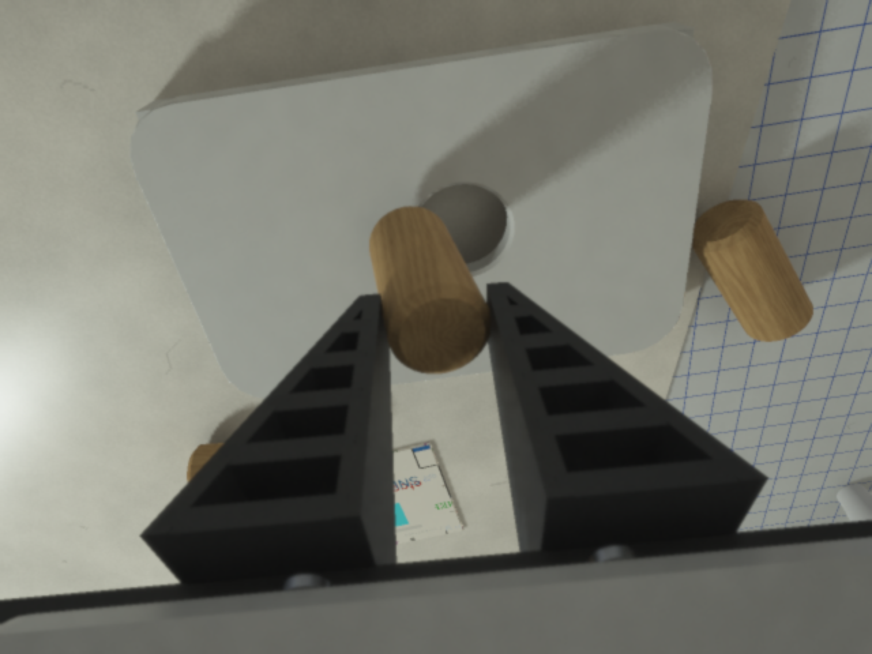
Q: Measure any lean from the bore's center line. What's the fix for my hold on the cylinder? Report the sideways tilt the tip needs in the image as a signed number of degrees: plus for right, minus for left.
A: 7.8°

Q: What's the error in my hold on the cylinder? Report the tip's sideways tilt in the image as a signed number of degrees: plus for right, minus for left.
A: -7.8°

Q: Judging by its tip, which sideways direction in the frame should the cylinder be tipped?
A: Right

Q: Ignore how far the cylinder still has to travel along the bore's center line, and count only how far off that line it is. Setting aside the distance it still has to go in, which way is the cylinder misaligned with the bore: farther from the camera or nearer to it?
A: Nearer

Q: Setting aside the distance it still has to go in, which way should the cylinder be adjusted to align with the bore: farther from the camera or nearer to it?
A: Farther

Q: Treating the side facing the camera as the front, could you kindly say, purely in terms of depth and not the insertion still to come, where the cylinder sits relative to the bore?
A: In front of it

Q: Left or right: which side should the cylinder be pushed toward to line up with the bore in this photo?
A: right

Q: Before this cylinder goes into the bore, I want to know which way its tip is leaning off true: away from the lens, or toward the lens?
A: Away from the lens

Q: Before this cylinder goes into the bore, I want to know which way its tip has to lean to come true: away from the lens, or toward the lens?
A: Toward the lens
